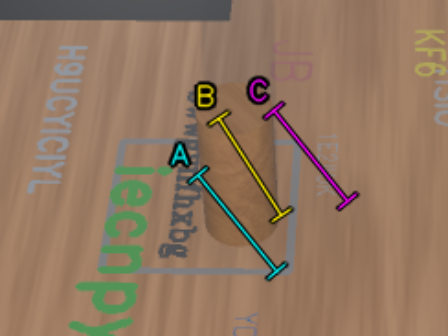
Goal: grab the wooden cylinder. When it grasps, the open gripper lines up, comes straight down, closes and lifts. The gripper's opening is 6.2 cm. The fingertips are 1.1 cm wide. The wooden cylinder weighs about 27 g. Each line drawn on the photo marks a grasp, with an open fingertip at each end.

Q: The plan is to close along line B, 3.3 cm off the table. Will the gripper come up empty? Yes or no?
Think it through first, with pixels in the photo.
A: Open fingertips: (218, 118) and (281, 215)
Way in: clear.
The fingers overlap it by 2.9 cm from their tips.
Width at the pads: 3.0 cm
Once gripped, the pads press on it head-on.
Weight: about 27 g
Center of mass: (238, 165), 0.3 cm horizontally from the middle of where it's gripped
The pads can hold that.
Answer: No
